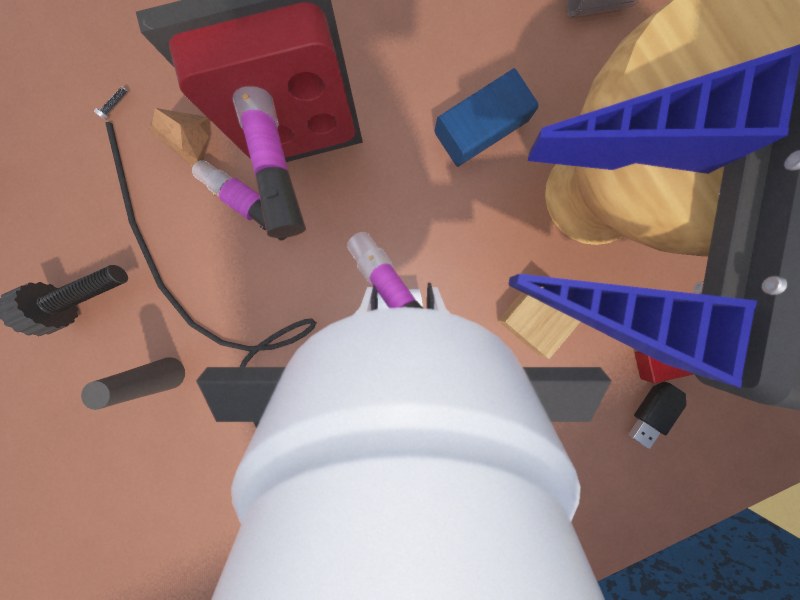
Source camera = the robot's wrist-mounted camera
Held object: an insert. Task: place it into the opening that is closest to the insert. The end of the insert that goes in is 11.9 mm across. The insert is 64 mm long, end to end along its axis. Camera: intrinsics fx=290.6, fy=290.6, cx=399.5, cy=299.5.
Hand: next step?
Tilt the insert's rear end 17.2° left and 21.9° away from the camera, pivoting on its tip. Move the insert 0.0025 m left and 0.0018 m towards the camera. Then guide it straight in.
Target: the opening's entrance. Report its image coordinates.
(322,124)
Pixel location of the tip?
(358,240)
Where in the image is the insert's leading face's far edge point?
(360,246)
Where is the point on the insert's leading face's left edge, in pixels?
(347,246)
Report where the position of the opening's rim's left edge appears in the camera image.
(307,127)
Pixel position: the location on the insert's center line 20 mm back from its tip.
(380,272)
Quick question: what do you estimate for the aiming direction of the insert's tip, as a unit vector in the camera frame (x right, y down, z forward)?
[-0.54, -0.77, 0.34]
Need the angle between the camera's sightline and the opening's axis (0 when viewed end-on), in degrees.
56.3
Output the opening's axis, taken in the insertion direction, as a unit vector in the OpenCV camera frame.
[-0.25, -0.97, 0.01]
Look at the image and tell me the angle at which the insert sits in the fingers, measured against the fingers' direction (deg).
47.0
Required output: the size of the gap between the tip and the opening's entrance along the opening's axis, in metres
0.0562
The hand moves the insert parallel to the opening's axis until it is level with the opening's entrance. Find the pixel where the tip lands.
(328,125)
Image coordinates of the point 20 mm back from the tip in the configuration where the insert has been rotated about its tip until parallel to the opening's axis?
(368,282)
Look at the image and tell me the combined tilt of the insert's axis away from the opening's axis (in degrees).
27.6
